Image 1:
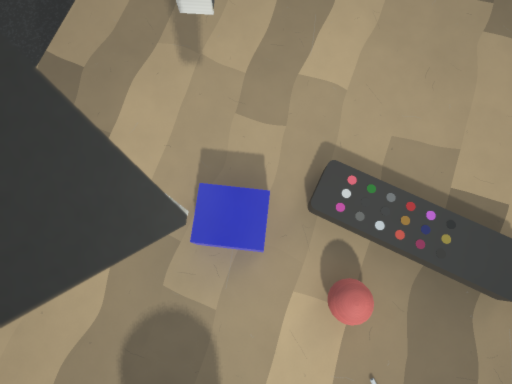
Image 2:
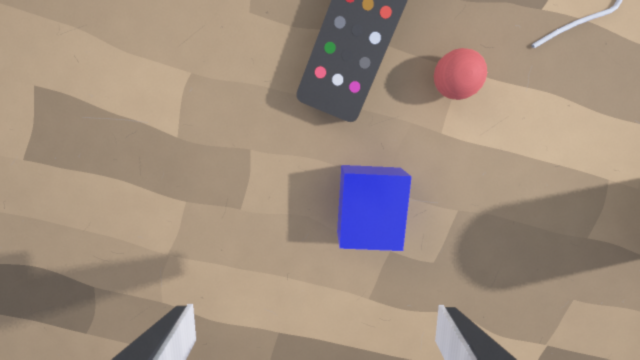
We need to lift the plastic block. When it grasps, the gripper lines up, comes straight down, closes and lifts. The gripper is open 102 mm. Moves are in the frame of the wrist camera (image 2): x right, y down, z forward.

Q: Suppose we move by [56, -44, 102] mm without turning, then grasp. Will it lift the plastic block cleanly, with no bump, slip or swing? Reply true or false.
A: true
